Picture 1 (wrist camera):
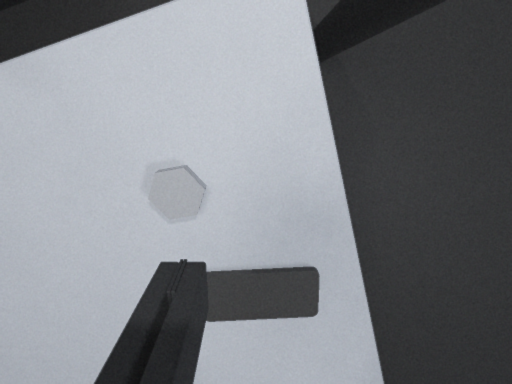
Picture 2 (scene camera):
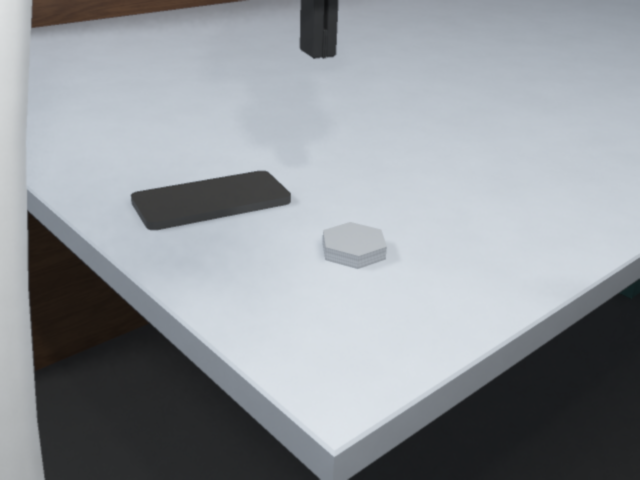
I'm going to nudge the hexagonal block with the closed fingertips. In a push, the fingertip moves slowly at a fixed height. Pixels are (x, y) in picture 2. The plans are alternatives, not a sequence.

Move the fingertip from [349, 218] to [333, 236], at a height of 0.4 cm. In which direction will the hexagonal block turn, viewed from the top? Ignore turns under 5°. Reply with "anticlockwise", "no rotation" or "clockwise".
anticlockwise

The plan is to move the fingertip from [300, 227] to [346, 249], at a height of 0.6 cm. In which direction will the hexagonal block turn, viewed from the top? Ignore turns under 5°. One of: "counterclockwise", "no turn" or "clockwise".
counterclockwise

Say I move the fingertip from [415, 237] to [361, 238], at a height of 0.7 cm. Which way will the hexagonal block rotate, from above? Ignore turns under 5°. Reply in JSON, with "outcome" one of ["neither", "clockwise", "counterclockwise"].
{"outcome": "counterclockwise"}

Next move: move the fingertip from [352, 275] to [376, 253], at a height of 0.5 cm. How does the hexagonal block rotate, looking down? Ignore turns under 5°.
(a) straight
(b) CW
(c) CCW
c

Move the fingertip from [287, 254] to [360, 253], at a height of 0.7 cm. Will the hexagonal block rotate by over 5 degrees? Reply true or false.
true

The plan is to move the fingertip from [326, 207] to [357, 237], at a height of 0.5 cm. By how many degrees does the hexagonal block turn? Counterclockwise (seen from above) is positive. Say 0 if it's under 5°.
-17
